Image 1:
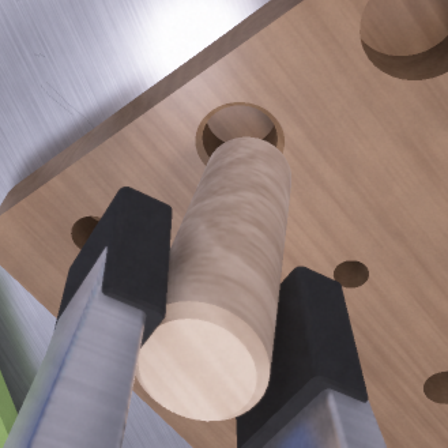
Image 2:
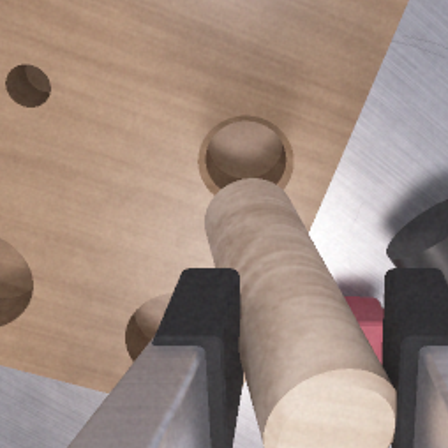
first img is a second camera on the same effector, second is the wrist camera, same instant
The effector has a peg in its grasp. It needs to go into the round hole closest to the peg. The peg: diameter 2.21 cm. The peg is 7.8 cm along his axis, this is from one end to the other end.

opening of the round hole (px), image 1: (239, 142)
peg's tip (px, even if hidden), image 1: (248, 174)
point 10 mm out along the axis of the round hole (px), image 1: (239, 158)
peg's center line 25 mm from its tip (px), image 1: (237, 217)
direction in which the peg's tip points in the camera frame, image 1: [0.23, -0.31, 0.92]
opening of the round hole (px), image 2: (246, 162)
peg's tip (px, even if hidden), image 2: (248, 216)
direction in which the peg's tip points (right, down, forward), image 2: [-0.25, -0.42, 0.87]
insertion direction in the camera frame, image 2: [-0.10, -0.37, 0.93]
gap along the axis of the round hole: 26.6 mm
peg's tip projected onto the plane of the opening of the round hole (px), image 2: (247, 181)
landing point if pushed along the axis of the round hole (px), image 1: (249, 128)
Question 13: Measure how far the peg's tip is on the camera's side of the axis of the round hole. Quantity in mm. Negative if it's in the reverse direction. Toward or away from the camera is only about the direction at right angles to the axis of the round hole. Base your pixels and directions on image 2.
-5.6
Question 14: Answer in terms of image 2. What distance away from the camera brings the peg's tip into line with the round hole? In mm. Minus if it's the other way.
-5.6
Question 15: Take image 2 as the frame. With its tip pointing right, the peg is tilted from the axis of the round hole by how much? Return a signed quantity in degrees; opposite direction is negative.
-9.0
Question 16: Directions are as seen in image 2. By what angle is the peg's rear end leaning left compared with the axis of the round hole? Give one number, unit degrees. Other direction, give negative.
-9.0
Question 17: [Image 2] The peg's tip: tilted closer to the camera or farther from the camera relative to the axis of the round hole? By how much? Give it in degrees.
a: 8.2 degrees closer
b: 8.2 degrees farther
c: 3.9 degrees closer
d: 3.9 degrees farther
c
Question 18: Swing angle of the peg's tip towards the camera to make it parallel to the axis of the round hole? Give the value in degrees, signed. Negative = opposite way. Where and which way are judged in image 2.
-3.9
